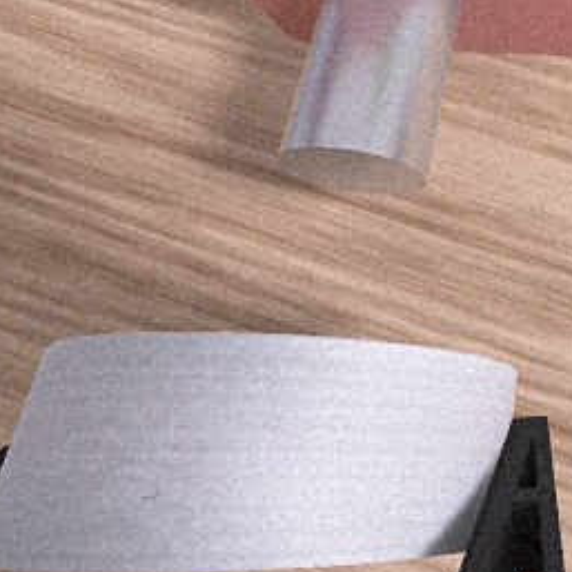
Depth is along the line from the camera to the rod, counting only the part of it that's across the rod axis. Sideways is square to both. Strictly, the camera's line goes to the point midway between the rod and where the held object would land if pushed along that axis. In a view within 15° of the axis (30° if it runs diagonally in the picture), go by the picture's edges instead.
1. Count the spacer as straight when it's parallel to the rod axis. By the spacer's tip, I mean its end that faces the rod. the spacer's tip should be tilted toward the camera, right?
yes
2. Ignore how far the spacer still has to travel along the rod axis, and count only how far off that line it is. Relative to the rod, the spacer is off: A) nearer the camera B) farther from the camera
A
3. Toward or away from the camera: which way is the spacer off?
Toward the camera
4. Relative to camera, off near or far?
Near
